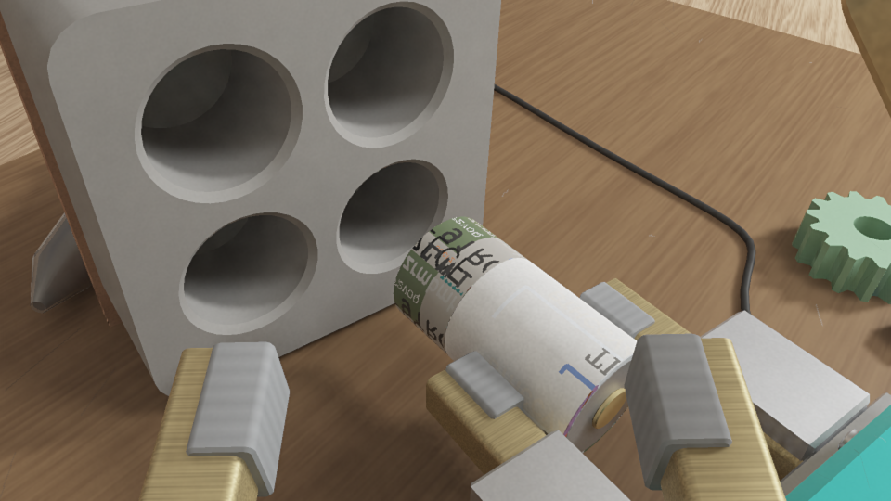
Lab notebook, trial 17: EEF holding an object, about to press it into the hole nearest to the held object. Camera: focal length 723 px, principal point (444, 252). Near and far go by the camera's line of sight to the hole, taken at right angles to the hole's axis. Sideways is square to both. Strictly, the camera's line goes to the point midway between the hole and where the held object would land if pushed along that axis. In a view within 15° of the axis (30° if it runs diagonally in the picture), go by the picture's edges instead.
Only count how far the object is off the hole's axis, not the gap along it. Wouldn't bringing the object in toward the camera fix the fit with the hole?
Yes
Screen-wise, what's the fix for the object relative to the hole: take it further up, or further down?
Take it further up on the screen.
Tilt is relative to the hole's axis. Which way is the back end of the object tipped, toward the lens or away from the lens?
Away from the lens
